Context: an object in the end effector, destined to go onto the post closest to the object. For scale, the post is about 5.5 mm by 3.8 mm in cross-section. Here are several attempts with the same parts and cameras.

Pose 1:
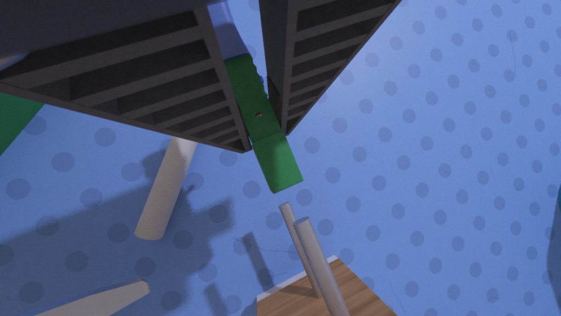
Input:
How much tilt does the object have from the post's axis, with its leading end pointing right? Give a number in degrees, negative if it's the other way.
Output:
0

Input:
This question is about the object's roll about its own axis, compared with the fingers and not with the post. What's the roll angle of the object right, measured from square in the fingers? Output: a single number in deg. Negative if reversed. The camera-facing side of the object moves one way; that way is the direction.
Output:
0

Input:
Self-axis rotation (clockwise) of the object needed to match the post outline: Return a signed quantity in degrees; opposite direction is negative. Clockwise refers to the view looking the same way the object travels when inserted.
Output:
0

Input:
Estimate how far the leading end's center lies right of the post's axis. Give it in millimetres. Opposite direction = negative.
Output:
0.0

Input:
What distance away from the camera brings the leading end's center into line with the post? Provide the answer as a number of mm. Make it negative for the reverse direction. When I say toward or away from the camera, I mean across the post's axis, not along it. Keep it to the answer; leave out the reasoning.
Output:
0.0

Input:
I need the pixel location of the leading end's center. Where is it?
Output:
(286, 186)

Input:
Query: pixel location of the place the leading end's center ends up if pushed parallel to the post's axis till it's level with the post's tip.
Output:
(300, 220)

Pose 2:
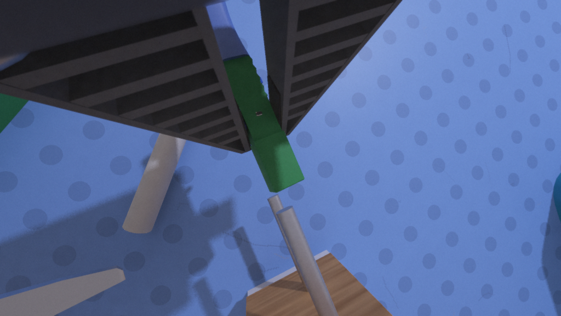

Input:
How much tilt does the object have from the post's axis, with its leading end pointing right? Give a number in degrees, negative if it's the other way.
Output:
1

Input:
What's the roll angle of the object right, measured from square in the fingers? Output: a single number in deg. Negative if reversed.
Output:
8

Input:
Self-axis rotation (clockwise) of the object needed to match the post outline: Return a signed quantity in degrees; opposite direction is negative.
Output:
8

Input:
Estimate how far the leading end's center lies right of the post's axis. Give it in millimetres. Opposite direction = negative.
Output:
3.4

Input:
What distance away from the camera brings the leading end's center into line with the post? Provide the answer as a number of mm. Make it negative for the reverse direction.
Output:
-0.5

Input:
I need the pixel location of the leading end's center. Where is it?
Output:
(286, 186)

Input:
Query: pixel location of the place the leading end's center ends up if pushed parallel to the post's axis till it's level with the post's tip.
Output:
(294, 204)
